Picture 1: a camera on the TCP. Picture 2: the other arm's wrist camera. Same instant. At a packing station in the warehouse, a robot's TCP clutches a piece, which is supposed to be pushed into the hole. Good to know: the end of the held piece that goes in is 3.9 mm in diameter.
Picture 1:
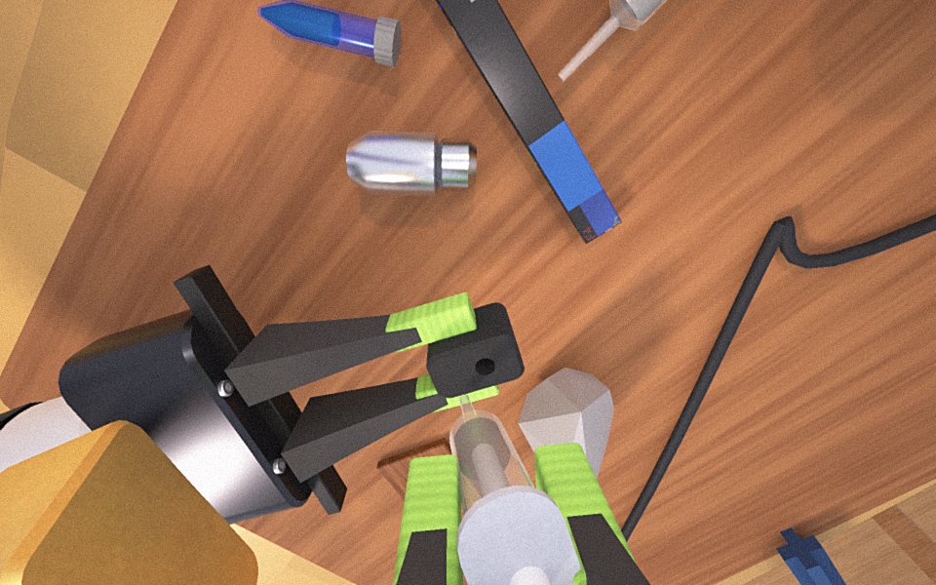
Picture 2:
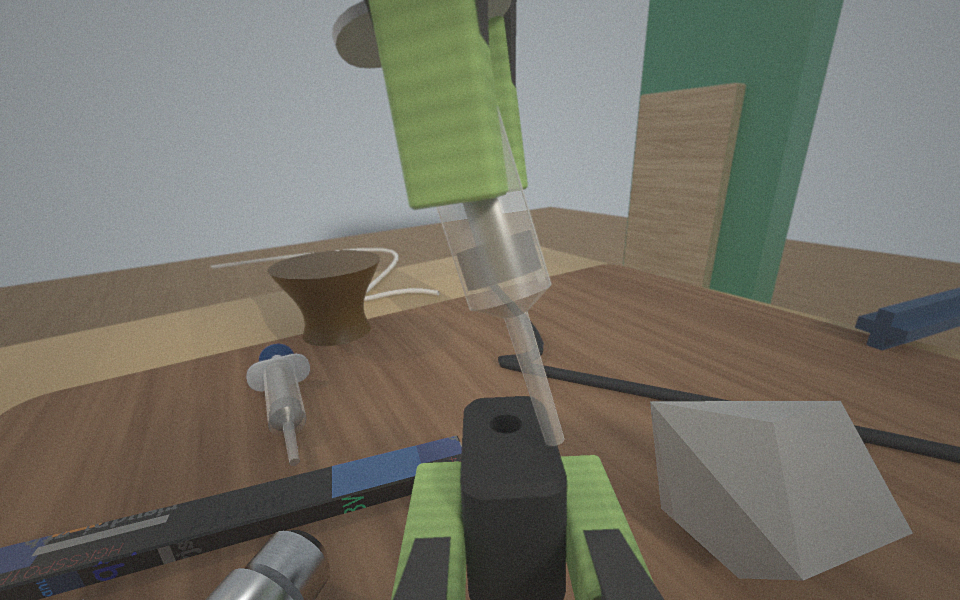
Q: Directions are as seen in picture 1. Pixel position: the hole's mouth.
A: (485, 366)

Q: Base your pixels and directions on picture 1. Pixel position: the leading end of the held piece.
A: (464, 399)

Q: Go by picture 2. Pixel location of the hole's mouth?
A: (505, 423)

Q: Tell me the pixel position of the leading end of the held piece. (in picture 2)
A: (555, 440)

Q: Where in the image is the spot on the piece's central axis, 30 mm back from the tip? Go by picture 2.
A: (500, 266)

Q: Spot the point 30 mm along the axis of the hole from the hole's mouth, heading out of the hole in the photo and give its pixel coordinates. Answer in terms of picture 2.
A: (500, 266)

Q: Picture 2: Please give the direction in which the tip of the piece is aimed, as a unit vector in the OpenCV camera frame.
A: [0.30, 0.95, 0.10]

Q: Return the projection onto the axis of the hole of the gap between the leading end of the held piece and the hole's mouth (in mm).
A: 2.3 mm

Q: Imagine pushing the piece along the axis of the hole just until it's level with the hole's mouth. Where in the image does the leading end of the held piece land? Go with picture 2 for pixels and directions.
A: (555, 453)

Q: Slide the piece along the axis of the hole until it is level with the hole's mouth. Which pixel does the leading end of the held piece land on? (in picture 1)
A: (463, 394)

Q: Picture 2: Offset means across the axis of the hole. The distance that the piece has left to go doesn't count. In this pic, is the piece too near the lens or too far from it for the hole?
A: Too near

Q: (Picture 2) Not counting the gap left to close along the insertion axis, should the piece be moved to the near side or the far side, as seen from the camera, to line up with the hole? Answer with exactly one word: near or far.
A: far

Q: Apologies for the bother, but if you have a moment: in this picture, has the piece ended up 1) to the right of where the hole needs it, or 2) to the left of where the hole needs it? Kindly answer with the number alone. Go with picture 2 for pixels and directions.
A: 1

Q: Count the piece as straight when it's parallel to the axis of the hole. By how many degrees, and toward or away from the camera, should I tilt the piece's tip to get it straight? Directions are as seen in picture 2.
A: 9 degrees, away from the camera.

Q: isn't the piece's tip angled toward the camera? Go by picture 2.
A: yes

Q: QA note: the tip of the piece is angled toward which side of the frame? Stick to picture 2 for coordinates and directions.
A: Right

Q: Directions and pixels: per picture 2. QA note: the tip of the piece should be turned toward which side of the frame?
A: Left

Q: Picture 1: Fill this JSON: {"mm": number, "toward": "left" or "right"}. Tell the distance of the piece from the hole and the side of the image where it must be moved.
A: {"mm": 7.4, "toward": "right"}

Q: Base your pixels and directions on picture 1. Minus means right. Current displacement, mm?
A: 7.4 mm
